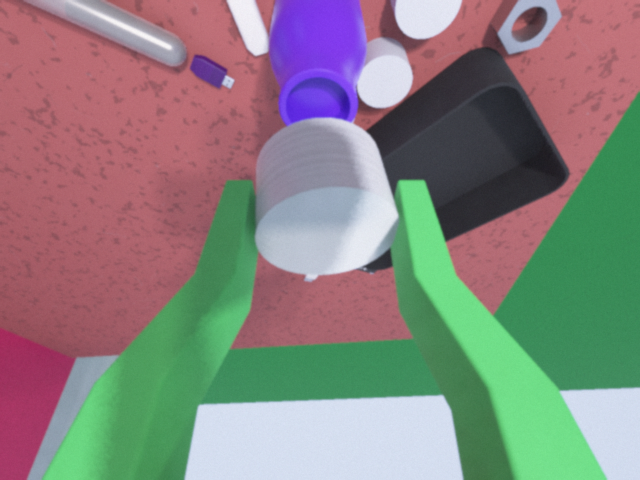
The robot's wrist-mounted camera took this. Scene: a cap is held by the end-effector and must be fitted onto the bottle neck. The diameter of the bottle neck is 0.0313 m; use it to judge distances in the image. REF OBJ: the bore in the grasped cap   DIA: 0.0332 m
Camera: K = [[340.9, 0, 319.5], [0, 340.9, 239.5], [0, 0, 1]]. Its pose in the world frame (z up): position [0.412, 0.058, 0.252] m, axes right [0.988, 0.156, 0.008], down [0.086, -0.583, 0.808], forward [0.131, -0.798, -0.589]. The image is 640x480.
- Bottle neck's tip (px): (318, 108)
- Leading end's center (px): (318, 171)
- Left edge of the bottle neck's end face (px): (280, 108)
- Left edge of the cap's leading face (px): (257, 175)
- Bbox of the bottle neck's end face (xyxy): [280, 71, 355, 139]
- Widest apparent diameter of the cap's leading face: 124 px
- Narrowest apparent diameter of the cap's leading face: 93 px
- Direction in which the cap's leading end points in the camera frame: [-0.10, -0.81, 0.58]
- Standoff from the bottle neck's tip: 43 mm
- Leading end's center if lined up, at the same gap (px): (318, 186)
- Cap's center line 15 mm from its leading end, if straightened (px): (318, 207)
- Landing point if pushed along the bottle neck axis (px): (318, 92)
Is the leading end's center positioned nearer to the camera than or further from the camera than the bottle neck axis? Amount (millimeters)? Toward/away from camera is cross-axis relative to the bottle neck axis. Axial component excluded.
7 mm nearer
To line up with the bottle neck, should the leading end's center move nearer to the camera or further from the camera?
Further
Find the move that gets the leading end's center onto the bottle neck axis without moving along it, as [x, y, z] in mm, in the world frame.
[1.0, -6.5, 0.0]
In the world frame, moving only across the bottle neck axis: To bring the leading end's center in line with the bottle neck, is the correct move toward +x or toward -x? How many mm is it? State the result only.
1 mm +x
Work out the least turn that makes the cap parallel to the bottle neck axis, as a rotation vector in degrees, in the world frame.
[1, -5, 0]
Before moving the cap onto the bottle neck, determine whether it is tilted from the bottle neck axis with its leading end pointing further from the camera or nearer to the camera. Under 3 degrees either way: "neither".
neither
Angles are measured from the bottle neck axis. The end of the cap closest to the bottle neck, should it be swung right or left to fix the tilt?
It should be swung right.
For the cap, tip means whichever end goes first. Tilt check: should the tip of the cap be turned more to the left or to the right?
right
